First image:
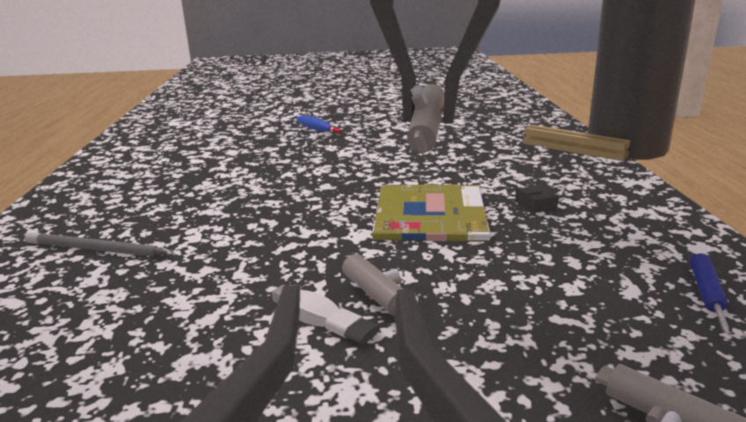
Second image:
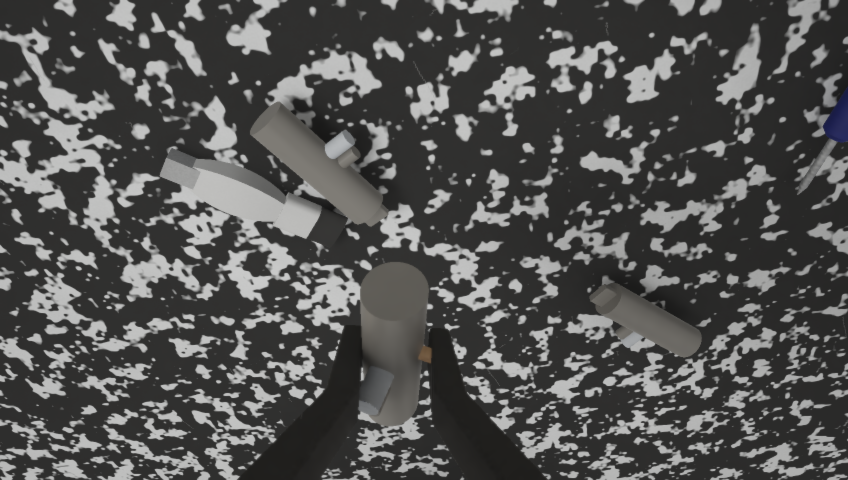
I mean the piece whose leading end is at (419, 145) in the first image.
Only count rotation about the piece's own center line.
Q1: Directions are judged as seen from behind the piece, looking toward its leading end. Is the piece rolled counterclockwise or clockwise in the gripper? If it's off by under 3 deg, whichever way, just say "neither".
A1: Clockwise
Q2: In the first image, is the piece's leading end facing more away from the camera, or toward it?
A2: Toward
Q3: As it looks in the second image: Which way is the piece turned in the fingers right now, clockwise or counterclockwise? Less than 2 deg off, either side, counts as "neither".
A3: Clockwise
